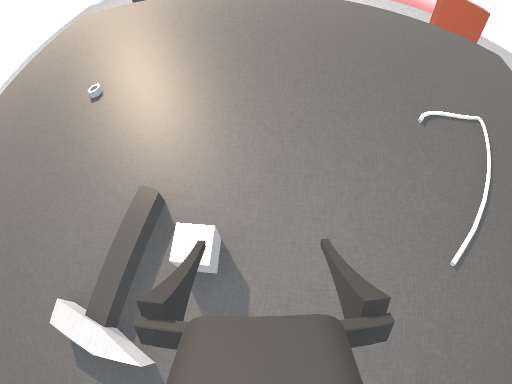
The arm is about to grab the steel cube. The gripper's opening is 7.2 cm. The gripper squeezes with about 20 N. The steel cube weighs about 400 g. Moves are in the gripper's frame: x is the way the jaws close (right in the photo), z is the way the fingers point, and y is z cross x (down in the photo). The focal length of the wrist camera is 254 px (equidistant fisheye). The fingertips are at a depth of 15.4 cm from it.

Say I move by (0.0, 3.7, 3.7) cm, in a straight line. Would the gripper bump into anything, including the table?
No.

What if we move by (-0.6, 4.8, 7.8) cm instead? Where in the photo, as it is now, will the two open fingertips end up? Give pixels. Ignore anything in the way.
(220, 249) and (293, 248)

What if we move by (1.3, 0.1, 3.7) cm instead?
(231, 221) and (326, 219)
